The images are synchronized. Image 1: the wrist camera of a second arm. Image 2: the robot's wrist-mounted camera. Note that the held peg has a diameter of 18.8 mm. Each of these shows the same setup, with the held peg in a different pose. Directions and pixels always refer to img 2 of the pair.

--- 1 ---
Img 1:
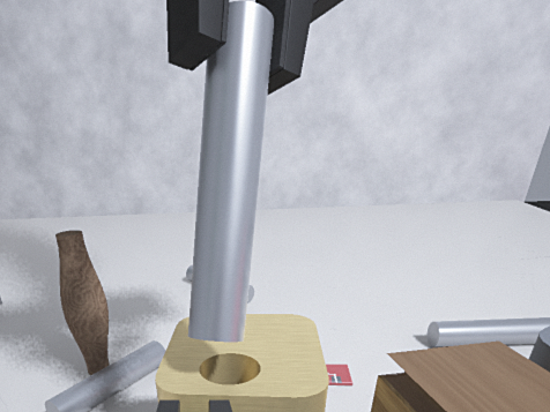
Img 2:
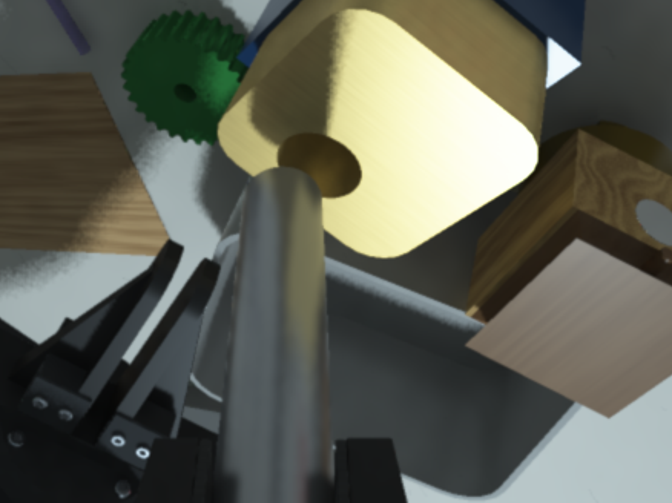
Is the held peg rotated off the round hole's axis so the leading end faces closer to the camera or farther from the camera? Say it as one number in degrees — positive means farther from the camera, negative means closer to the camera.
18

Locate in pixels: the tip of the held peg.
[282, 200]

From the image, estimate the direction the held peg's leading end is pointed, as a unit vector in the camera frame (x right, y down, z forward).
[0.00, -0.39, 0.92]

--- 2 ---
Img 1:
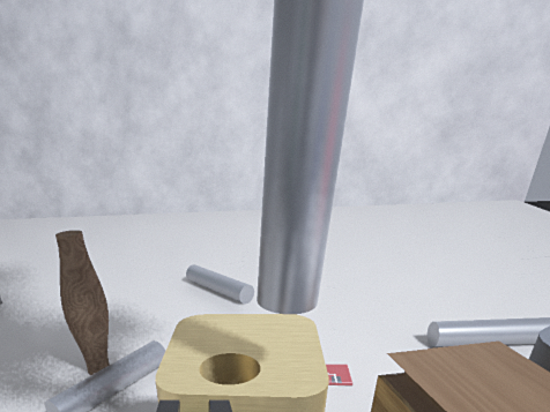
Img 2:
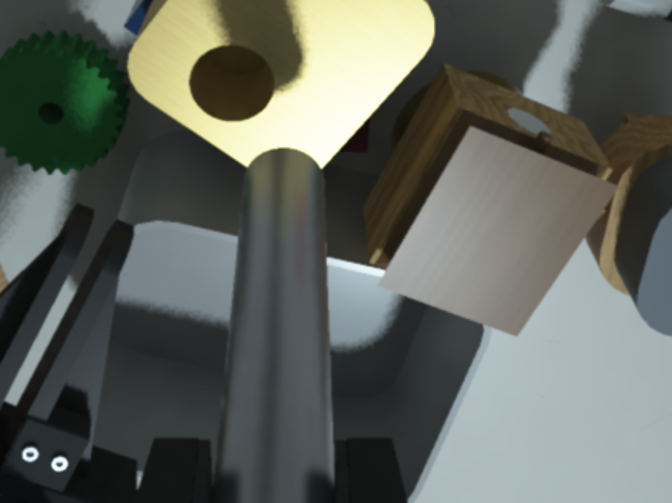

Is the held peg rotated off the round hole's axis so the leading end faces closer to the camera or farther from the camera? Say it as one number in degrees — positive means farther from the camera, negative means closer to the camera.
-4

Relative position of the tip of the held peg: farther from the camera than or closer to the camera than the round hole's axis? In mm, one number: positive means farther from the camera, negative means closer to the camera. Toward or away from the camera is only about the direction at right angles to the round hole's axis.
11.2

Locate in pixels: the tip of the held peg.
[284, 180]

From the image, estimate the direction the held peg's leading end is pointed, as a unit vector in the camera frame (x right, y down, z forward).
[0.00, -0.45, 0.89]

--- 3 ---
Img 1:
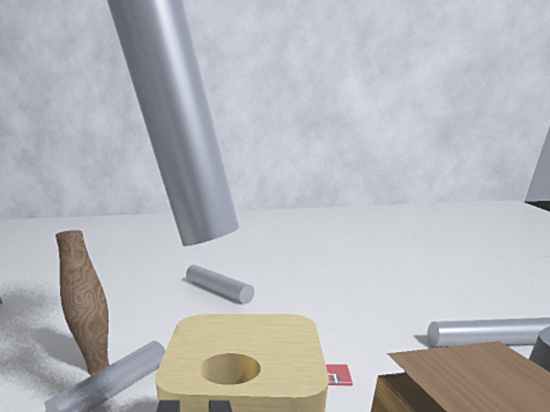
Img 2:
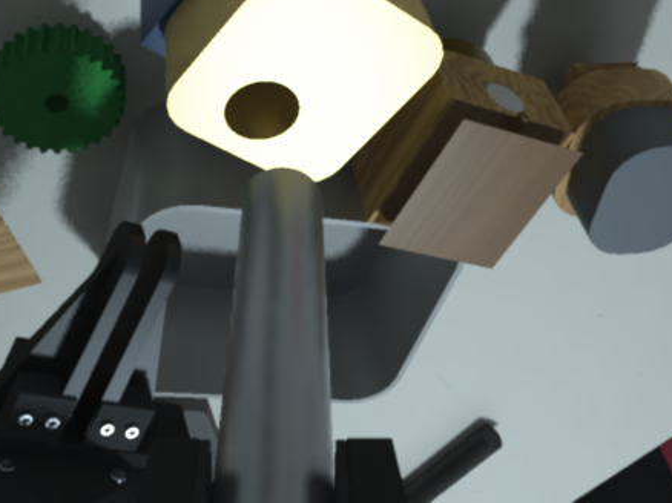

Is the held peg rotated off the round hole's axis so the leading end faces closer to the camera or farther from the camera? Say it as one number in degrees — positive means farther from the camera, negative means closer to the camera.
13

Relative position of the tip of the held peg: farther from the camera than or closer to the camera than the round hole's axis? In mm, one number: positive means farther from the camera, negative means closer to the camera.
-8.9

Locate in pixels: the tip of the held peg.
[282, 200]

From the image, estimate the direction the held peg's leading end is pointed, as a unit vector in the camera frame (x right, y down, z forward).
[0.00, -0.39, 0.92]
